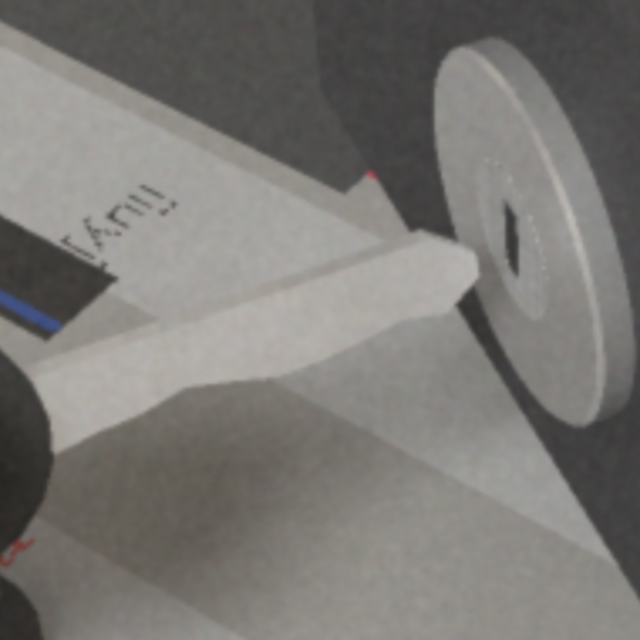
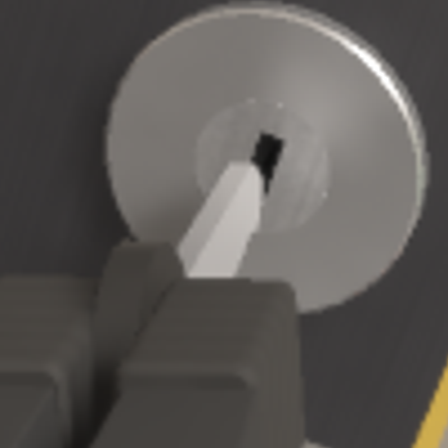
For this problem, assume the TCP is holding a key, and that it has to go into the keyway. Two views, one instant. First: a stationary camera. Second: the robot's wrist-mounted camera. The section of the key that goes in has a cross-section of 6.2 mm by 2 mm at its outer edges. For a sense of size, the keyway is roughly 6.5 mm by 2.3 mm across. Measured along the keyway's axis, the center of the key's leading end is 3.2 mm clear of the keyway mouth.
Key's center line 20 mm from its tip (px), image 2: (204, 266)
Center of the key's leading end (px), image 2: (250, 186)
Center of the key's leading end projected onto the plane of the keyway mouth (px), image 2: (258, 174)
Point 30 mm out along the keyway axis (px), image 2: (169, 294)
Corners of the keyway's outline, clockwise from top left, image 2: (261, 130), (285, 140), (263, 204), (238, 194)

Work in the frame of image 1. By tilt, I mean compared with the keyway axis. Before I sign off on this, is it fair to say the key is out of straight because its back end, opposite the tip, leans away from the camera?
No

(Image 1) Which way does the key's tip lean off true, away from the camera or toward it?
Away
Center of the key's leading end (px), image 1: (471, 259)
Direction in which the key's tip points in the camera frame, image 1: [0.86, -0.31, 0.40]

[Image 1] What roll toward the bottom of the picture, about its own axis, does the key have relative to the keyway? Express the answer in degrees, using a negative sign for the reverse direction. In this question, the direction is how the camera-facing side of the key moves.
-22

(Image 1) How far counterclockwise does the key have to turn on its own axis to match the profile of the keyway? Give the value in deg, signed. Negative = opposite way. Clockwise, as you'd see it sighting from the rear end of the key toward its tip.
-22
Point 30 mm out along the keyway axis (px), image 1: (112, 376)
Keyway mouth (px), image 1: (512, 239)

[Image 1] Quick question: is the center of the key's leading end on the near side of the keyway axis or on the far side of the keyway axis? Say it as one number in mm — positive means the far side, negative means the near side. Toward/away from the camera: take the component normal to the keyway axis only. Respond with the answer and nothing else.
0.6
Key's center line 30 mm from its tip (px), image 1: (74, 400)
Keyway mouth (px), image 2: (262, 167)

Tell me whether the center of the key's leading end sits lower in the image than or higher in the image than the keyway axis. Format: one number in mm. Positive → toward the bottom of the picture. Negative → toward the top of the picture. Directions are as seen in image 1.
0.4

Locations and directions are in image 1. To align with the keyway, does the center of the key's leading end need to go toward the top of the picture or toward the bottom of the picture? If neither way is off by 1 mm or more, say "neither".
neither

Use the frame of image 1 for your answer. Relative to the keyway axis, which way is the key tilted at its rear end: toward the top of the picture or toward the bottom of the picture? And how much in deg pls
Down, 1 deg
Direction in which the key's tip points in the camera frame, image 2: [0.03, -0.40, 0.92]
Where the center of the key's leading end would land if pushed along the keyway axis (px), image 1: (511, 246)
